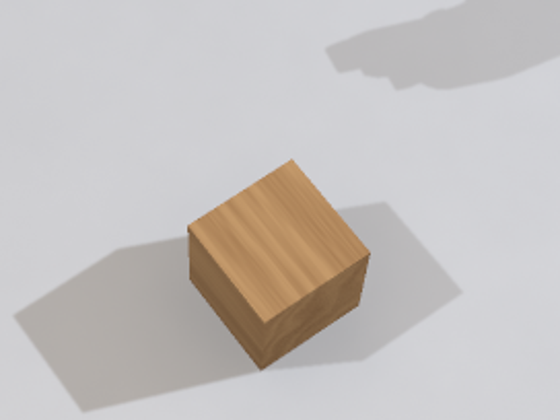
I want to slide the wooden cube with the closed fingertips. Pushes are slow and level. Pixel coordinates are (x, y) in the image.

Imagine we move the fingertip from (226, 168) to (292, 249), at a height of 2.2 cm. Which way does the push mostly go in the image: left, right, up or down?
down

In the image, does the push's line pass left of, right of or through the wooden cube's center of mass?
Right of it

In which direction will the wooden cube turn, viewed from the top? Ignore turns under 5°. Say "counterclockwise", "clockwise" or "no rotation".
clockwise
